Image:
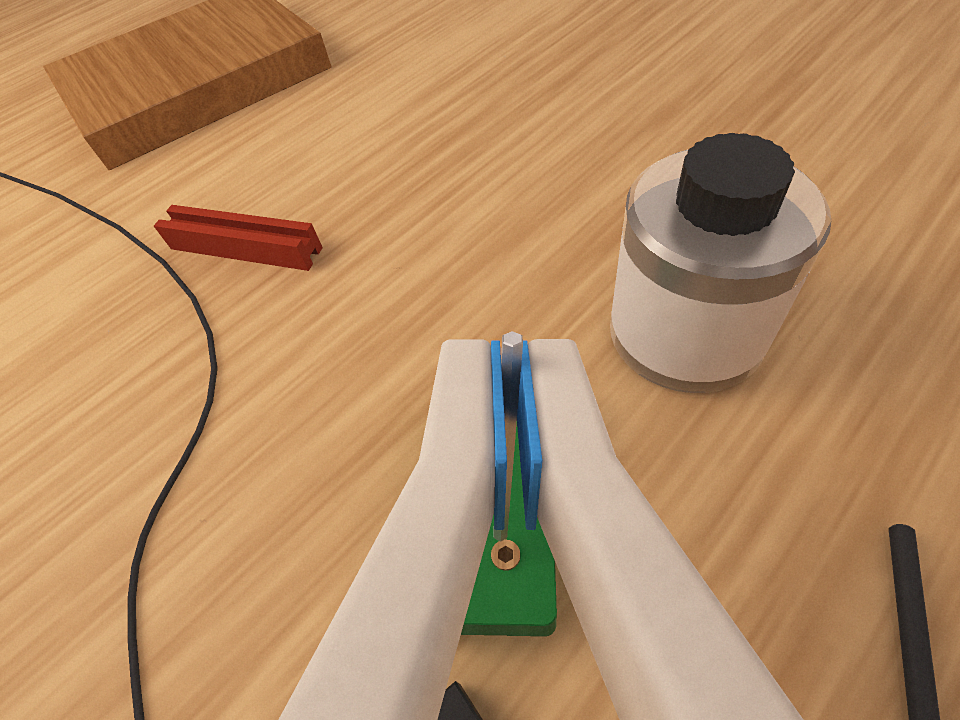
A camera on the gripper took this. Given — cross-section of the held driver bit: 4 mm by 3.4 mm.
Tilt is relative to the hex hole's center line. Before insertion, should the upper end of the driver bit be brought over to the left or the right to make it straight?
left
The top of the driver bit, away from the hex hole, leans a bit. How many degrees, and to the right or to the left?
8° to the right
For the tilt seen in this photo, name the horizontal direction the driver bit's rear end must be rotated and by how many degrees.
Left, 8°
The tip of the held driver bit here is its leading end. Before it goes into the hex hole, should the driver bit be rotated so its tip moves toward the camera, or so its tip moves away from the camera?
It should be rotated so its tip moves away from the camera.
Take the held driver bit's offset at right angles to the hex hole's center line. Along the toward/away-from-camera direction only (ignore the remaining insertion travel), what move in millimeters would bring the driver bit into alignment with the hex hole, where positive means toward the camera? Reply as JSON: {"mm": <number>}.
{"mm": 3.3}
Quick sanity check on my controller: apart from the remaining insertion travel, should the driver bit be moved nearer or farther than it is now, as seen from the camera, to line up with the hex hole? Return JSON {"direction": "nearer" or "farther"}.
{"direction": "nearer"}
